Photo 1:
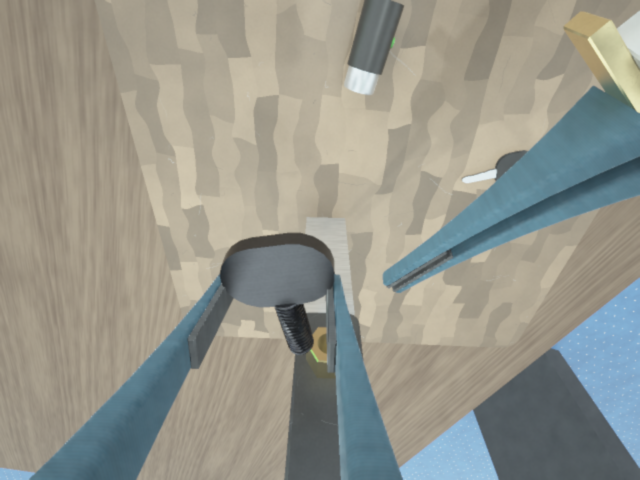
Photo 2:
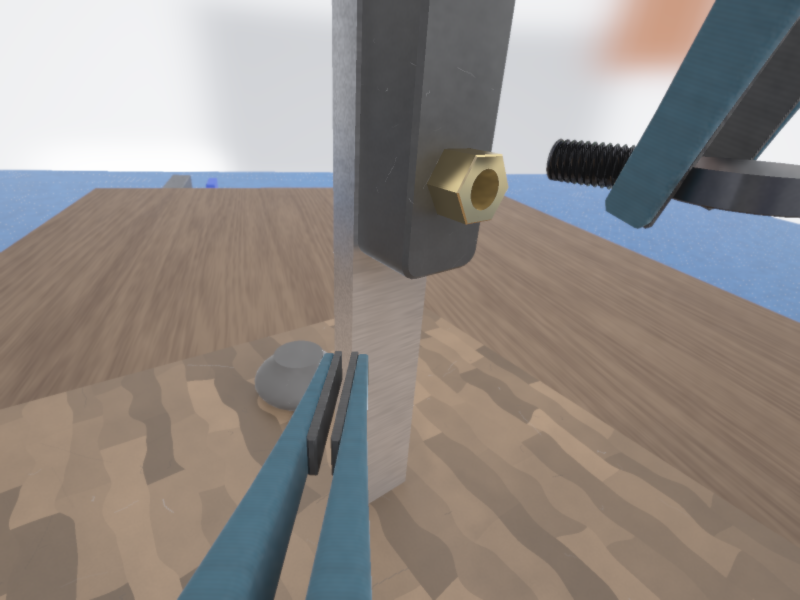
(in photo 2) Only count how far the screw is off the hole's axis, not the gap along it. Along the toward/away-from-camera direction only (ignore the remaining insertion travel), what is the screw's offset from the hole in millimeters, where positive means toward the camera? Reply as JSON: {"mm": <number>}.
{"mm": -10}

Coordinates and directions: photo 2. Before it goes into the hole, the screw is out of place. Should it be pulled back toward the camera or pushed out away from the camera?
Pulled back

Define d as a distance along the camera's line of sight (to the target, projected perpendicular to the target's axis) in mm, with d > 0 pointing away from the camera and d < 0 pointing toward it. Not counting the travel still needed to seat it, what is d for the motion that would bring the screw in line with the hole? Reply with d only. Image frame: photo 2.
-10

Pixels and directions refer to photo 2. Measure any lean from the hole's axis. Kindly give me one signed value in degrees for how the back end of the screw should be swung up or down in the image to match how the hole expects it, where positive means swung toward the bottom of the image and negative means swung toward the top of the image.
+3°

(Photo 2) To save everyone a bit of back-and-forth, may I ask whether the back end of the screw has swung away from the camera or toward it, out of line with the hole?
Away

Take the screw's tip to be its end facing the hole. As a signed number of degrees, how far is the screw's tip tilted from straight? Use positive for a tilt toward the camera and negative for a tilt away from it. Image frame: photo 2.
+10°

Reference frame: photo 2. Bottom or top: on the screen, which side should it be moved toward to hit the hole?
bottom

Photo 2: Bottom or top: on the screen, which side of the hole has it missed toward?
top
